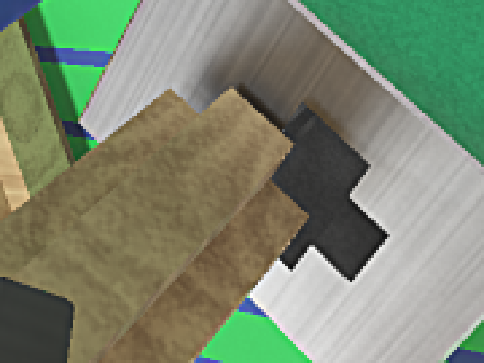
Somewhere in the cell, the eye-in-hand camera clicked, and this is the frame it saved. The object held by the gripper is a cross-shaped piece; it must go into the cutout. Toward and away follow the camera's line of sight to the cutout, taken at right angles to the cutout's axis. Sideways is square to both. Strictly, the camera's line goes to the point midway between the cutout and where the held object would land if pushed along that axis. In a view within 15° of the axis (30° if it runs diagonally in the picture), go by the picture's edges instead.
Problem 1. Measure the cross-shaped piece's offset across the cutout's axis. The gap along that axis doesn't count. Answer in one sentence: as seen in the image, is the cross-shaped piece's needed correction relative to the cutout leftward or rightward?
Its needed correction is rightward.

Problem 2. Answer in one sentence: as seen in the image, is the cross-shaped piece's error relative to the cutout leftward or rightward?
Its error is leftward.

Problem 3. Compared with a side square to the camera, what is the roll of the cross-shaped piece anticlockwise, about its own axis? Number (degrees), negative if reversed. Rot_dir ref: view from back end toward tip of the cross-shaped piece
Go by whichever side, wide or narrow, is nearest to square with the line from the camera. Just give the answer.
8.1

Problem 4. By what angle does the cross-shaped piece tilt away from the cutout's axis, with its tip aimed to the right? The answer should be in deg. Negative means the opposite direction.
-0.8

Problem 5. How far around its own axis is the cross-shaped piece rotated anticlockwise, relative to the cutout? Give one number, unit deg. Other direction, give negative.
0.0

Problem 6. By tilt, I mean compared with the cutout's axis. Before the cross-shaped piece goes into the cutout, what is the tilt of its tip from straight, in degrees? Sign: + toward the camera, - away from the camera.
-9.6°

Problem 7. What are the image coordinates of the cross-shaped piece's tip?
(219, 177)

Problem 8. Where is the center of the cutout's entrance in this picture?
(296, 189)

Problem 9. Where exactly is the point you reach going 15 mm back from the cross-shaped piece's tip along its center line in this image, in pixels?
(154, 241)

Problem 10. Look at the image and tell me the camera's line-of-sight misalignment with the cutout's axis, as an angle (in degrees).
48.7

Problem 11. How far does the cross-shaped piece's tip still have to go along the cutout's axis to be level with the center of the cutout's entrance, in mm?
3.8 mm

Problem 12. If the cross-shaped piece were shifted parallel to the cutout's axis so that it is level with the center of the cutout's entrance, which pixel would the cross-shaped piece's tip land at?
(237, 160)
